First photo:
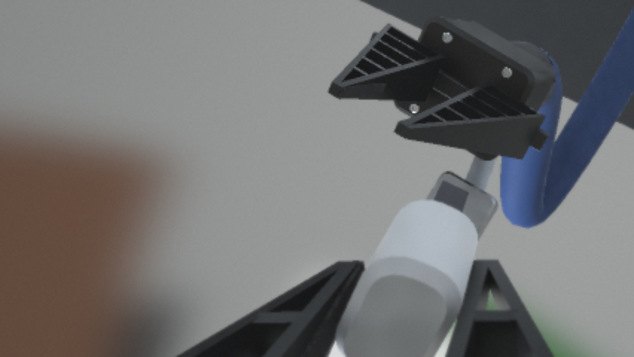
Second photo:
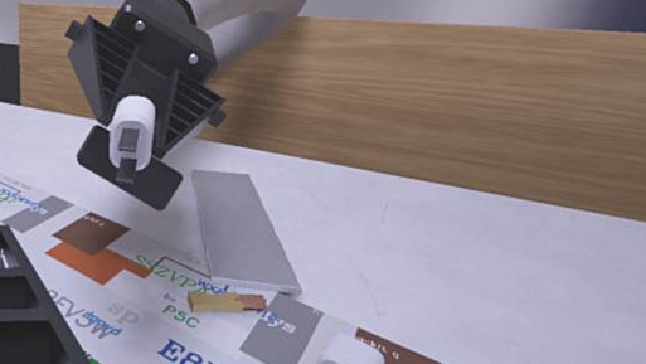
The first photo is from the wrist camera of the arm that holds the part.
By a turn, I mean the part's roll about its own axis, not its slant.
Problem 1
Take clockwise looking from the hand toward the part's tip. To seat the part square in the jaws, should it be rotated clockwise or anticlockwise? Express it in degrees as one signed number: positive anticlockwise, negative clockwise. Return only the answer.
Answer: 28.9

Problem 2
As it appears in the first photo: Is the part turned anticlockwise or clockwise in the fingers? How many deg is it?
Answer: 28.9° clockwise

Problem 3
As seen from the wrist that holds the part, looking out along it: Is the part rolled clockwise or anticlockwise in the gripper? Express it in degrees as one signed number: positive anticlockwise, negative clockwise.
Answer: -28.9

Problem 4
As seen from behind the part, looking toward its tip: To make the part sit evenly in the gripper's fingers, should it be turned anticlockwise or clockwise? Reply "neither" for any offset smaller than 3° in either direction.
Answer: Anticlockwise

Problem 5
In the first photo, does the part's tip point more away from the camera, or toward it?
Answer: Away
